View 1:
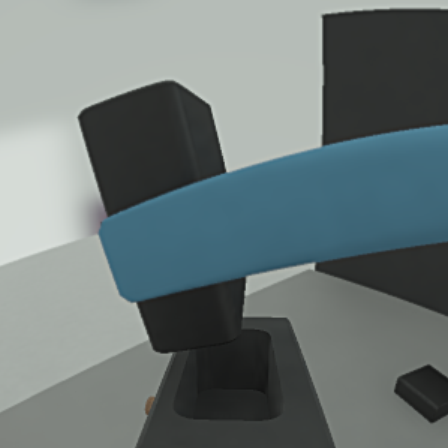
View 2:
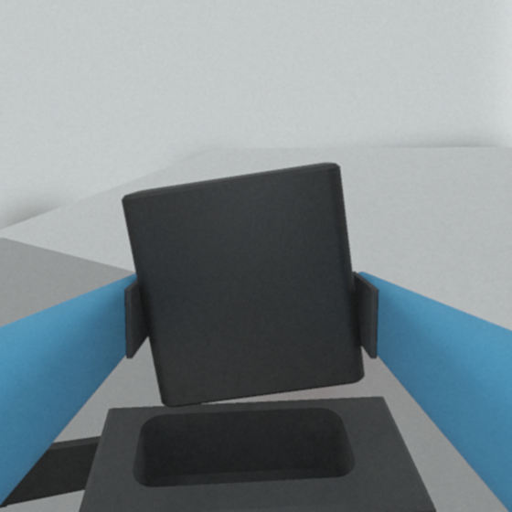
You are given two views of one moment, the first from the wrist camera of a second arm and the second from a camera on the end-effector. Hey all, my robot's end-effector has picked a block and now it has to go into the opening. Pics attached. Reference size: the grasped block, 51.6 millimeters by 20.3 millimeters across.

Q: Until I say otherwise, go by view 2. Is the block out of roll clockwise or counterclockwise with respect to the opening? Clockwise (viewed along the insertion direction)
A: clockwise
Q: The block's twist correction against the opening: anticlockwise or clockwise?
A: The twist correction is anticlockwise.
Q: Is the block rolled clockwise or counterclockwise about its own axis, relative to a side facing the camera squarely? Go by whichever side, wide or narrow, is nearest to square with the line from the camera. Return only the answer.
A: clockwise
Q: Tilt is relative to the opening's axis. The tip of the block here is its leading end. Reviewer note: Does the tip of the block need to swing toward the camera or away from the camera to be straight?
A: The tip needs to swing 12° away from the camera.
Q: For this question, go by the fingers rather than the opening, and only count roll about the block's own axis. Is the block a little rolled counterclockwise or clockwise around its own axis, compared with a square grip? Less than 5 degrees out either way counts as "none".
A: none
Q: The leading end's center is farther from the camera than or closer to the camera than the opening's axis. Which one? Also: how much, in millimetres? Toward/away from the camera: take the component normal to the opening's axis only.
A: 6.5 mm farther
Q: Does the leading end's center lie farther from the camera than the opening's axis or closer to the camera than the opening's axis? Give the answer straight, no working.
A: farther
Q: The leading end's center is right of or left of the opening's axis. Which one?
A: right
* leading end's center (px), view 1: (209, 301)
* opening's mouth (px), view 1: (231, 363)
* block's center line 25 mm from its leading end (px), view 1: (185, 212)
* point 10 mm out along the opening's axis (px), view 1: (231, 328)
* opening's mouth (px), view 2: (243, 443)
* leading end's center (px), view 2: (262, 378)
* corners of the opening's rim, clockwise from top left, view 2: (143, 415), (337, 406), (360, 476), (128, 488)
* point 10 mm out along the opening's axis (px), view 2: (243, 413)
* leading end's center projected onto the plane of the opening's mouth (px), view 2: (262, 425)
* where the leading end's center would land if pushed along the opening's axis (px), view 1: (209, 355)
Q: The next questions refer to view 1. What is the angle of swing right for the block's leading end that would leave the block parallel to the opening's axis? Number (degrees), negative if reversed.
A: -13
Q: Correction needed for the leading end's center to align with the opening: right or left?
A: right
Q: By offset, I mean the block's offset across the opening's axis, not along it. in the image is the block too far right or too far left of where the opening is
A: too far left
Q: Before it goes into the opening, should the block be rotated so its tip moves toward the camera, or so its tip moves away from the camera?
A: It should be rotated so its tip moves toward the camera.
